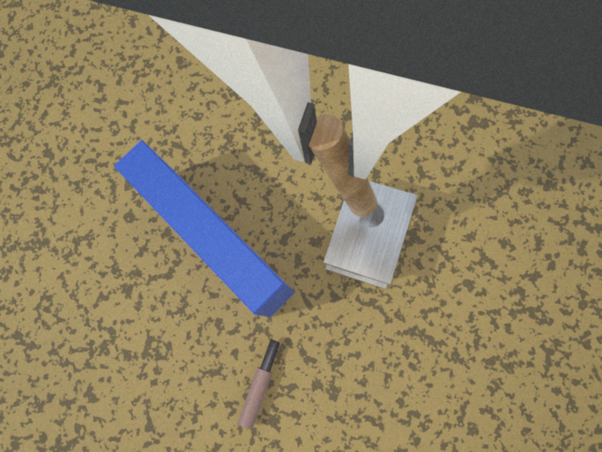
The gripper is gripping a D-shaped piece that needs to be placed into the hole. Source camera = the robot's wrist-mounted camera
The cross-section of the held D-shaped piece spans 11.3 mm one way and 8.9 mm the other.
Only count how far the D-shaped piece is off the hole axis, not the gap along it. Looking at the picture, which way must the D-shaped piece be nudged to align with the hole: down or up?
Up
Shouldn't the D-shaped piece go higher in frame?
Yes
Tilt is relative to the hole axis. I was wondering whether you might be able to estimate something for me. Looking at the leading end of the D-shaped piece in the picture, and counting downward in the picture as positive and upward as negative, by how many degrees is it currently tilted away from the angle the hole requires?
+6°
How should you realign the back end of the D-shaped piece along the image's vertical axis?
Tilt it down
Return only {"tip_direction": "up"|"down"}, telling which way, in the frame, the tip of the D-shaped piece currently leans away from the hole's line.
{"tip_direction": "down"}
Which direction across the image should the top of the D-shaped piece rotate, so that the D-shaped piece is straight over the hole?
Right
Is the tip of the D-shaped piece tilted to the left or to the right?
The tip is tilted to the right.
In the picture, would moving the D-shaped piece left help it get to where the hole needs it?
No
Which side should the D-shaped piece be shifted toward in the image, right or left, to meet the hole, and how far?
Right, 4.6 mm
